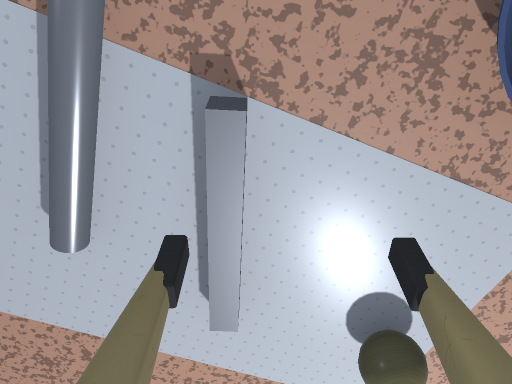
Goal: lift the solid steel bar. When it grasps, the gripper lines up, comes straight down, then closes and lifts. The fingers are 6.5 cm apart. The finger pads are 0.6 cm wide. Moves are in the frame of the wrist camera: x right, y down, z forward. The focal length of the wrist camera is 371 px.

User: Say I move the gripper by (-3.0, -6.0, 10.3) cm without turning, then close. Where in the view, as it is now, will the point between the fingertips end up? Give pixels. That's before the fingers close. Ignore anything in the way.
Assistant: (224, 121)

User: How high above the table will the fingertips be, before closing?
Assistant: 1.2 cm

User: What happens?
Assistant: It swings in the fingers, since they grip too far from its center of mass.

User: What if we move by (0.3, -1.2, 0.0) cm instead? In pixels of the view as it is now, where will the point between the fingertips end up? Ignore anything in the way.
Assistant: (298, 210)

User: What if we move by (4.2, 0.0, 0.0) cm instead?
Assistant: (418, 246)
